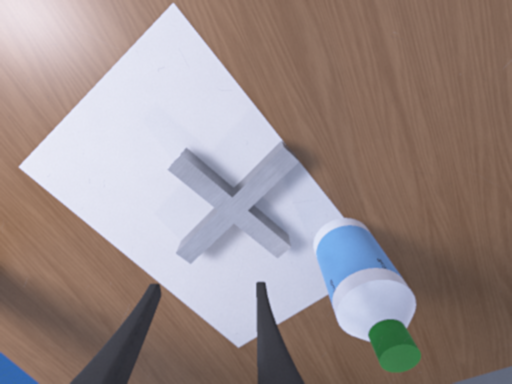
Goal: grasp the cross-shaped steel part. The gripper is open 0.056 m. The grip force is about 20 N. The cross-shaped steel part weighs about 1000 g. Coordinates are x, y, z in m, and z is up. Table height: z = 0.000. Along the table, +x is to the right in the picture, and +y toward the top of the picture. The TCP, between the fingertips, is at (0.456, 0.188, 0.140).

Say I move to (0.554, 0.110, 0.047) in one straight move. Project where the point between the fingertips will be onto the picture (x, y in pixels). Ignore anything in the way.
(325, 283)

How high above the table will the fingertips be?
0.047 m

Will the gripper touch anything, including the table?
Yes.
